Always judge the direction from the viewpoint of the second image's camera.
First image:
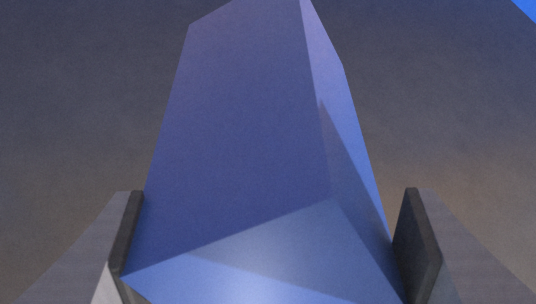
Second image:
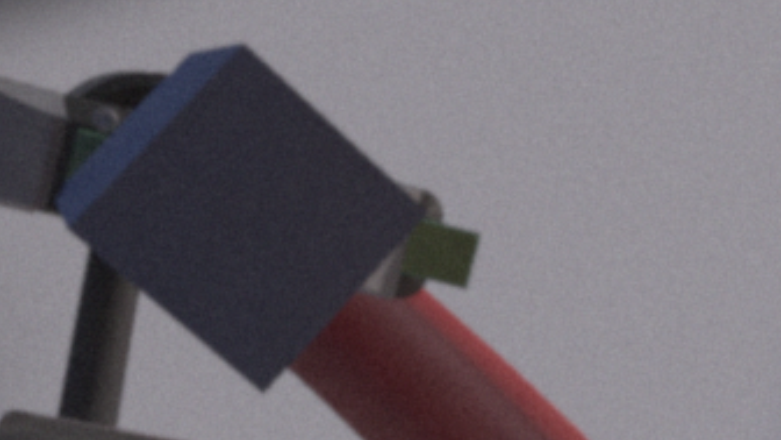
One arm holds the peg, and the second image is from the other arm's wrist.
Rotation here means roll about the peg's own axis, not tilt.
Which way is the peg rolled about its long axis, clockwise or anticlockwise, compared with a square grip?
Clockwise

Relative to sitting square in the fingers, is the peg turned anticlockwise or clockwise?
Clockwise
